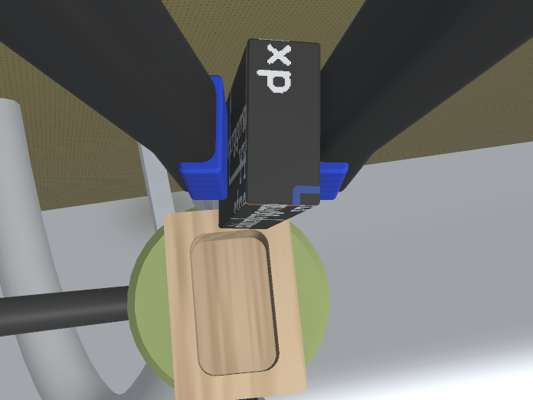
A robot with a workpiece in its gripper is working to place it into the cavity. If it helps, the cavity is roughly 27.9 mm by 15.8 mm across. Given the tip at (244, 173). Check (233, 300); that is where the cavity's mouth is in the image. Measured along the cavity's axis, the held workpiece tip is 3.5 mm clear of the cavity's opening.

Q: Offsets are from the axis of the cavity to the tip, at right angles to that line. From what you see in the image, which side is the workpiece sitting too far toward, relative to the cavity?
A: The right
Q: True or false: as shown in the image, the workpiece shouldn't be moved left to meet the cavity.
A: False
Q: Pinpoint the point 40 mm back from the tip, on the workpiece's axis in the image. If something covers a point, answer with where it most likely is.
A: (280, 126)
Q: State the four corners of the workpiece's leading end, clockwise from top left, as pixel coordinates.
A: (220, 117), (269, 120), (268, 229), (218, 228)
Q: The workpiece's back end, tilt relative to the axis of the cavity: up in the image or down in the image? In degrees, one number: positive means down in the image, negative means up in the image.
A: 8
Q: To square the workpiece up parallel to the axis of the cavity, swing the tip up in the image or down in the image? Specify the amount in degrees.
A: Down, 8 degrees
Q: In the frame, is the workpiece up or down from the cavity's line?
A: It's up from the line in the frame.
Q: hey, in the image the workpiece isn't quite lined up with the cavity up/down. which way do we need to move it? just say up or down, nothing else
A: down
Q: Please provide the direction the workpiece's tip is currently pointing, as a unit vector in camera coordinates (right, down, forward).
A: [-0.15, 0.07, 0.99]
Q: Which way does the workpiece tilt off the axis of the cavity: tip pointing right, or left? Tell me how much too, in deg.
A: Left, 5 degrees
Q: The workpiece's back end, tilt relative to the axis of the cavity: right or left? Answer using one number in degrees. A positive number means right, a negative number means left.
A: 5
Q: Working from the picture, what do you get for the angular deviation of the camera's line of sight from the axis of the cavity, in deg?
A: 5 degrees
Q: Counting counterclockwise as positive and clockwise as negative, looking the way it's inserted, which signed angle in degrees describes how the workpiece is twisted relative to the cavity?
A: -5°
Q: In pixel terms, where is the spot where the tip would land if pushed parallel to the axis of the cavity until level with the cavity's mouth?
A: (243, 178)
